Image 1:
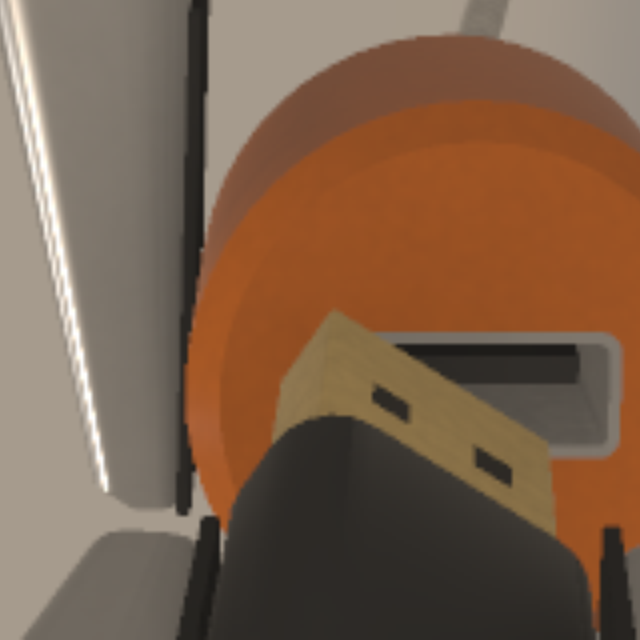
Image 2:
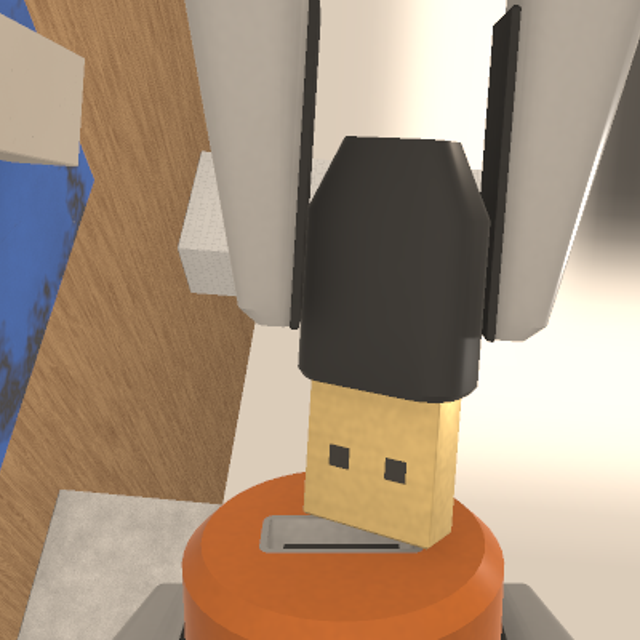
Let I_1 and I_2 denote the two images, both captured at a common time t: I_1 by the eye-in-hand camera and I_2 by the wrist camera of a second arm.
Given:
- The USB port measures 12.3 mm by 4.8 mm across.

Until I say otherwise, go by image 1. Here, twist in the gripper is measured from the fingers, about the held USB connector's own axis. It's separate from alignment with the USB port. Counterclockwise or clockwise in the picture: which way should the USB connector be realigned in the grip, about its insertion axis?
counterclockwise
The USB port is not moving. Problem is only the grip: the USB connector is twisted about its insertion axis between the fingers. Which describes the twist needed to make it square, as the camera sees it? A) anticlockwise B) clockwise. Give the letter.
A
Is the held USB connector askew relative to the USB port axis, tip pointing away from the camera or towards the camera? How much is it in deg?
Towards, 7 degrees
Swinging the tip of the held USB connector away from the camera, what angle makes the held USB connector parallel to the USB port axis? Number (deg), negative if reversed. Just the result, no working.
7
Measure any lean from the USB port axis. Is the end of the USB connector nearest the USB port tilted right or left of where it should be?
right
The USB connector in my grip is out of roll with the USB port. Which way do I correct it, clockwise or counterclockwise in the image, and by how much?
Counterclockwise, by 32°.
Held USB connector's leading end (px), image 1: (415, 412)
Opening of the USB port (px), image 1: (477, 395)
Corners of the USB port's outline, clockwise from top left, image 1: (345, 343), (610, 344), (607, 446), (342, 447)
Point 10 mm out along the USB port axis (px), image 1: (496, 474)
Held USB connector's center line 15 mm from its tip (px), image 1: (409, 596)
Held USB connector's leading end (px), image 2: (375, 523)
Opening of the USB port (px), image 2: (341, 533)
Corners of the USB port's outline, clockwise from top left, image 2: (270, 519), (412, 519), (417, 549), (265, 549)
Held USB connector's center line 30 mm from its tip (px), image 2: (400, 164)
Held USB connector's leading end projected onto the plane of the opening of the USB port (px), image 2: (375, 530)
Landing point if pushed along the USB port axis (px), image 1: (414, 408)
